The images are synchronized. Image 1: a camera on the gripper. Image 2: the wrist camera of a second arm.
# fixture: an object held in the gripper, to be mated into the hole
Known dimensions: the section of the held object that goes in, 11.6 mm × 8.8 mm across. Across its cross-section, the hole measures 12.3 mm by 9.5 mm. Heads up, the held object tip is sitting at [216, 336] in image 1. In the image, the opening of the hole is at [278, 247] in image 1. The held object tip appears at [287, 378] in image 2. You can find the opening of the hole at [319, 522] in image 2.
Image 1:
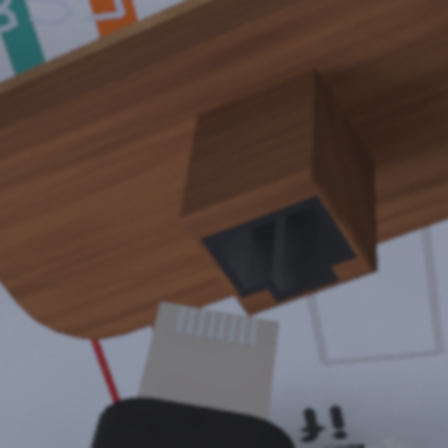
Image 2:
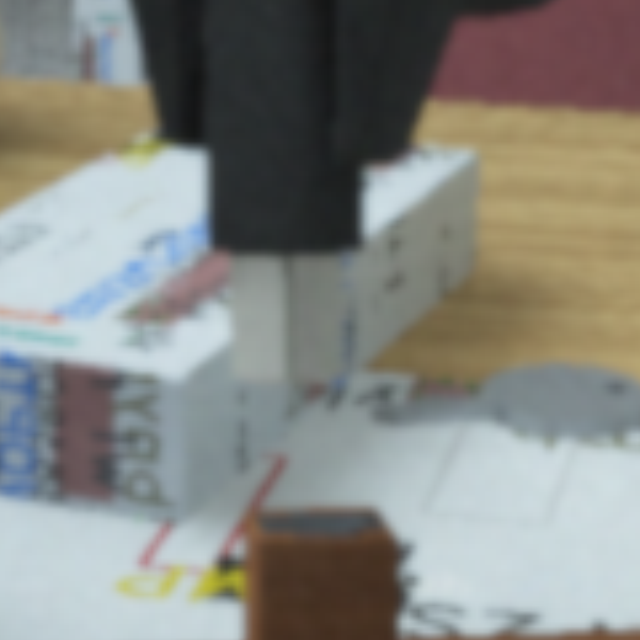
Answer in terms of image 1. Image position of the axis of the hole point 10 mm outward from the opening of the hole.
[273, 316]

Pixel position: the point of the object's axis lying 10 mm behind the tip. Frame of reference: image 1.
[202, 415]

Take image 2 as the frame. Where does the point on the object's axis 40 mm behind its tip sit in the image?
[284, 37]

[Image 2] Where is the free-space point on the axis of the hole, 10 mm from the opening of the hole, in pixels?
[319, 439]

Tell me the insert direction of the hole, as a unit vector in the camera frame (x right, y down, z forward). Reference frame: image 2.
[-0.01, 0.98, 0.22]

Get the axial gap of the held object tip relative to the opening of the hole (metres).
0.016 m

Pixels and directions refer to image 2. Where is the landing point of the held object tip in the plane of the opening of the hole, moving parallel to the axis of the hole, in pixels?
[287, 512]

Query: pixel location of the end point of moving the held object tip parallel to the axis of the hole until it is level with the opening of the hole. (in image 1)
[230, 222]

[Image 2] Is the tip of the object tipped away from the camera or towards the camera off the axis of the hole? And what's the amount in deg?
Towards, 4 degrees

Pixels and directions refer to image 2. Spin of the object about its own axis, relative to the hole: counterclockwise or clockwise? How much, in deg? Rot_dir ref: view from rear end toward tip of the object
Clockwise, 35 degrees

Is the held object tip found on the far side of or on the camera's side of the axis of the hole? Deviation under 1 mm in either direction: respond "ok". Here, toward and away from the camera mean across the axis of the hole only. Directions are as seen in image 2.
Far side

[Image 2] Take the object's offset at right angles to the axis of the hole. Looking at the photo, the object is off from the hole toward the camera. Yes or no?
No

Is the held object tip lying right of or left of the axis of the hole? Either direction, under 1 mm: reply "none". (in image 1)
Left

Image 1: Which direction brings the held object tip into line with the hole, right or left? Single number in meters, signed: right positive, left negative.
0.005
